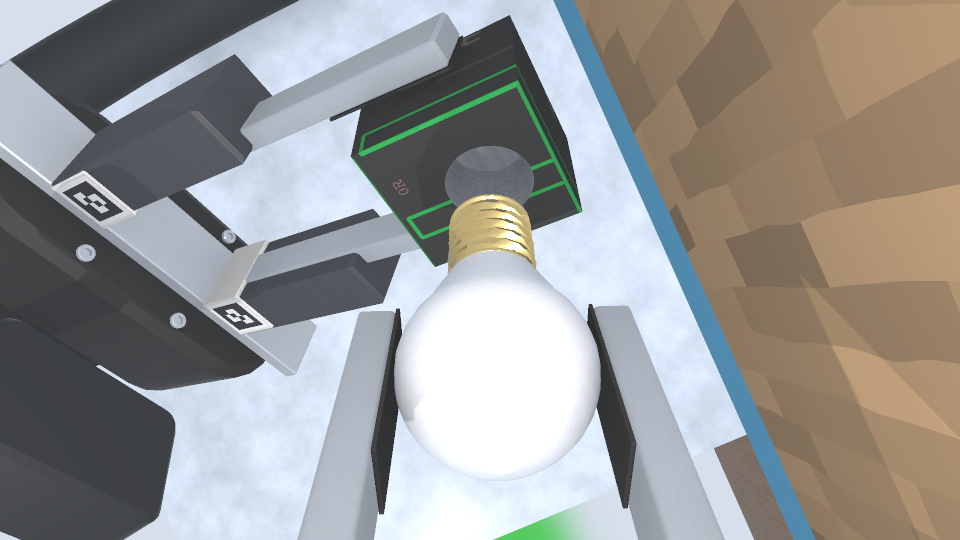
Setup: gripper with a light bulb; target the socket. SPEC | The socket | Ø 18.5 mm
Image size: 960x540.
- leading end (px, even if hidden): x=489, y=224
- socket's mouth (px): x=489, y=183
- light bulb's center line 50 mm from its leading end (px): x=500, y=443
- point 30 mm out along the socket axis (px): x=494, y=287
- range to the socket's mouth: 13.5 cm
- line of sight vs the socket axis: 36.8°
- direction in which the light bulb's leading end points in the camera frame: [-0.02, -0.70, 0.71]
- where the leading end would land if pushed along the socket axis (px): x=488, y=201
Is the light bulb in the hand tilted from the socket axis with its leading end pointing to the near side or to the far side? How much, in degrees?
0.0°
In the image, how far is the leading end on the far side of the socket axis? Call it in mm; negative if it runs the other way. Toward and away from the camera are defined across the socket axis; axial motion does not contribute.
+4.7
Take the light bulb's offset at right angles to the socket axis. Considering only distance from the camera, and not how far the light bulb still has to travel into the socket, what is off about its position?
It is too far from the camera
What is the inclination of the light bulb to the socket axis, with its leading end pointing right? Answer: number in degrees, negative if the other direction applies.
0.0
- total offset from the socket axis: 4.7 mm
